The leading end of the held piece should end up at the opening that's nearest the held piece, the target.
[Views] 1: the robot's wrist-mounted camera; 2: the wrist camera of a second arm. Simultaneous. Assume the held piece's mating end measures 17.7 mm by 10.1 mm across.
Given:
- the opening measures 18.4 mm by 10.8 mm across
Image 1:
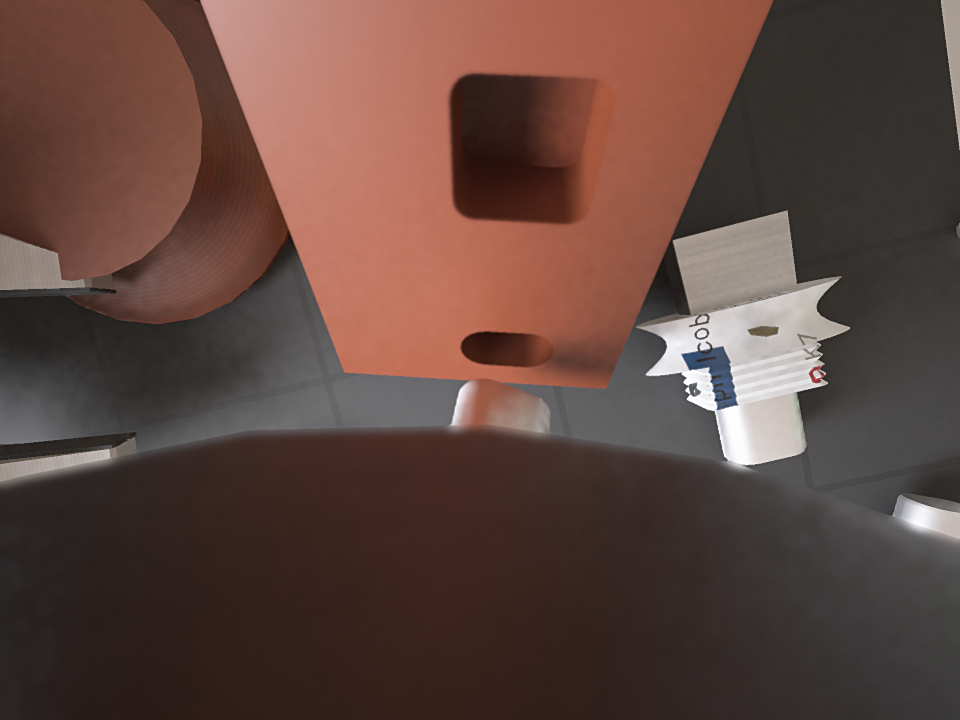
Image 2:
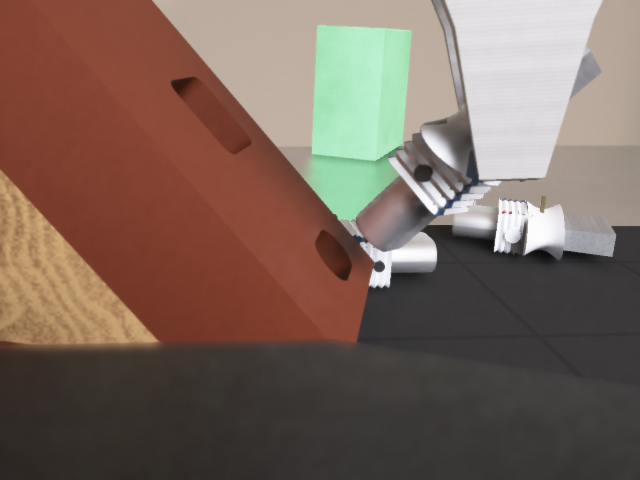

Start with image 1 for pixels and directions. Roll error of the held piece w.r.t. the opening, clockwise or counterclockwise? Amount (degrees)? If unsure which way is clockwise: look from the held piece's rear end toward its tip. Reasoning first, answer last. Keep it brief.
Across its tip, its midline runs from (464, 386) to (545, 417)
Matched to the opening, that would run from (461, 396) to (549, 408)
So it's rolled about 20° clockwise
Answer: 20° clockwise

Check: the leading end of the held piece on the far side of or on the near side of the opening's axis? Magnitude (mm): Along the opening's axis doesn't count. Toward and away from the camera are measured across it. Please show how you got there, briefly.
Image 1: tip at (505, 402), opening at (506, 350)
Image 2: tip at (378, 233), opening at (334, 254)
Let g be the gap along the axis, d the offset away from image 1's camera, and s the offset to the right in image 1
s ≈ 0.1 mm
In image 1 it looks 9.7 mm out along the axis: 0.79 g + 0.62 d = 9.7
In image 2 it looks 2.2 mm across the axis (down is positive): 0.98 d - 0.2 s = 2.2
Solving: g = 10.5 mm, d = 2.3 mm
Answer: 2.3 mm to the far side

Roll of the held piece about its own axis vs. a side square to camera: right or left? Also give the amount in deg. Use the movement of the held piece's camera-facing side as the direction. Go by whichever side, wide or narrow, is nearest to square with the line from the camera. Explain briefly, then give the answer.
Across its tip, its midline runs from (464, 386) to (545, 417)
Square to the camera, that would run from (461, 395) to (549, 409)
So it's rolled about 19° right
Answer: 19° right

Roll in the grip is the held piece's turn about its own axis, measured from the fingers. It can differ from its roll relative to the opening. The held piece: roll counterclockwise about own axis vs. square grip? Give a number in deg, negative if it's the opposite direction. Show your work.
Across its tip, its midline runs from (464, 386) to (545, 417)
Square in the fingers, that would run from (461, 396) to (549, 408)
So it's rolled about 21° clockwise
Answer: -21

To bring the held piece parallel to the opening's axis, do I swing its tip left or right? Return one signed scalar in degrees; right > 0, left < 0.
-5

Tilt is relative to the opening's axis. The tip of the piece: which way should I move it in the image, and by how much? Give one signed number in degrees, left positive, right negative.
5°

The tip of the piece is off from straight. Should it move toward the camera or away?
toward

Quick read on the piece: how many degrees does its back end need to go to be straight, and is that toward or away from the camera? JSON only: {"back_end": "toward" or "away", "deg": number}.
{"back_end": "away", "deg": 6}

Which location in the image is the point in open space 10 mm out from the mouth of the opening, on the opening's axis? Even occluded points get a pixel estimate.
(505, 392)

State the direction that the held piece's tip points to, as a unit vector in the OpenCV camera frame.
[0.15, -0.73, 0.67]

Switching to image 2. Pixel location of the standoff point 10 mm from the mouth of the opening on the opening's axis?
(369, 227)

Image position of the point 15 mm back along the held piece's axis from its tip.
(429, 186)

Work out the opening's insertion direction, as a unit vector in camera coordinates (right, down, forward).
[-0.75, 0.59, 0.30]

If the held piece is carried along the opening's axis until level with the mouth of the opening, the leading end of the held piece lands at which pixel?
(340, 262)

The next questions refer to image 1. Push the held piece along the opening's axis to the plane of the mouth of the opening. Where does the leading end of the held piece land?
(507, 357)
